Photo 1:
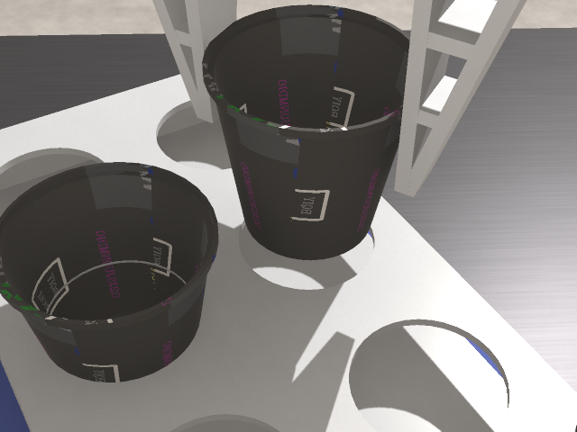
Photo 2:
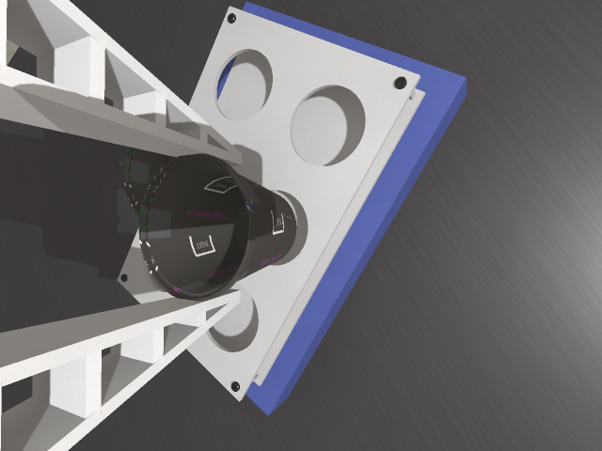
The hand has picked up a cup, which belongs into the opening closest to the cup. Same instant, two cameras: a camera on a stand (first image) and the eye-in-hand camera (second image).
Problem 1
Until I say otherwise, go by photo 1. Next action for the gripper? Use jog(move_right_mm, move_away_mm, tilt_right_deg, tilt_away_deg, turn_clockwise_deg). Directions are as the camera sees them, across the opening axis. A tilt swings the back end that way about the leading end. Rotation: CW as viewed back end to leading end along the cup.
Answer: jog(-0.1, -0.2, 0, 0, 0)
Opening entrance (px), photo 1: (306, 238)
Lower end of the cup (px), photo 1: (307, 213)
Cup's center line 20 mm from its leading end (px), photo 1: (310, 155)
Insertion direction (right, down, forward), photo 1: [-0.02, 0.71, 0.70]
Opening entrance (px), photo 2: (273, 227)
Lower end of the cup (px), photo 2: (264, 227)
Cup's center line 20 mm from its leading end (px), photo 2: (238, 227)
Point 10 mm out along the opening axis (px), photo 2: (262, 227)
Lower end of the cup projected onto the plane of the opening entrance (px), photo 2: (274, 227)
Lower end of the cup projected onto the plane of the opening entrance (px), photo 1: (306, 237)
